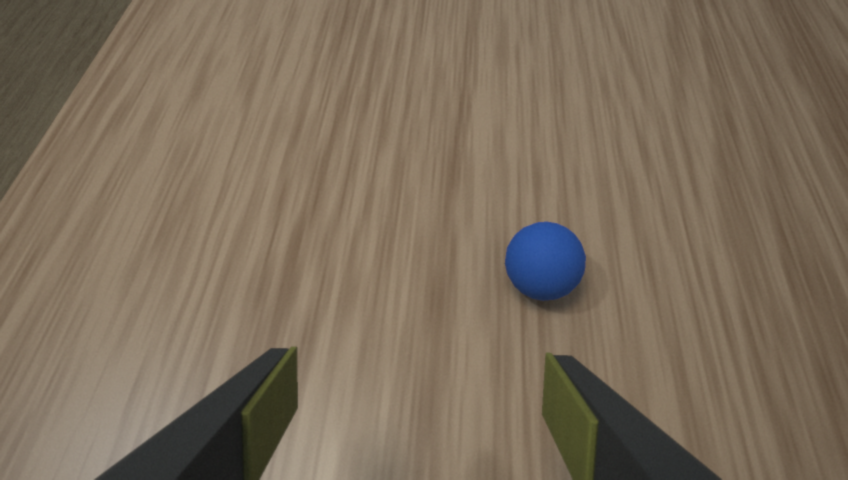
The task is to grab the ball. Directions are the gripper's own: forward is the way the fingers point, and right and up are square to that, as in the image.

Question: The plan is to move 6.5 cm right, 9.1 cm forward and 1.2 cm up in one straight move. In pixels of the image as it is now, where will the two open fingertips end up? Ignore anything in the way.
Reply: (499, 268) and (644, 271)

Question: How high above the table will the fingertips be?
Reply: 2.7 cm

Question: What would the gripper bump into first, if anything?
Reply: Nothing

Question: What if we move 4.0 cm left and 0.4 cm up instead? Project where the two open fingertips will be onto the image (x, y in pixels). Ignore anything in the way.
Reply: (143, 359) and (389, 365)

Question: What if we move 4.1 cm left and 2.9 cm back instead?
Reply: (55, 431) and (371, 439)

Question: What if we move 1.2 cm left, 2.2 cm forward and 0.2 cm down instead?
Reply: (275, 353) and (484, 358)

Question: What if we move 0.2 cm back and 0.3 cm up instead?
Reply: (295, 369) and (545, 375)

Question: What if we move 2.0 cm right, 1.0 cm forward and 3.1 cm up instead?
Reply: (382, 253) and (616, 259)

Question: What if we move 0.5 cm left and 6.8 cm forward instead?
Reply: (328, 305) and (489, 309)

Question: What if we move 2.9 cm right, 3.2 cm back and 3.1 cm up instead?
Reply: (409, 295) and (751, 303)
